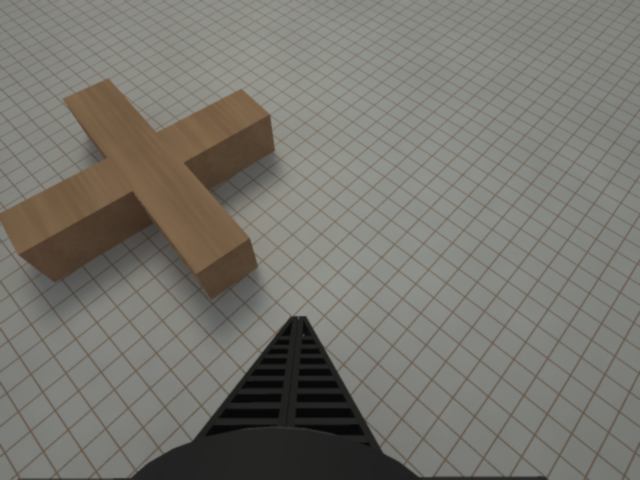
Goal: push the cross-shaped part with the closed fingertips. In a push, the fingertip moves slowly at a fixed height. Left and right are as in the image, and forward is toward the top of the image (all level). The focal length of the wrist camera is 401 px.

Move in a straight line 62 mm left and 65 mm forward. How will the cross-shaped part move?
It slides along with almost no turn.

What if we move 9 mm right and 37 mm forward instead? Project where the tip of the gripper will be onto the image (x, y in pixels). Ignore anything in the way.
[320, 243]

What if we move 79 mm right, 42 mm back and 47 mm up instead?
[608, 420]
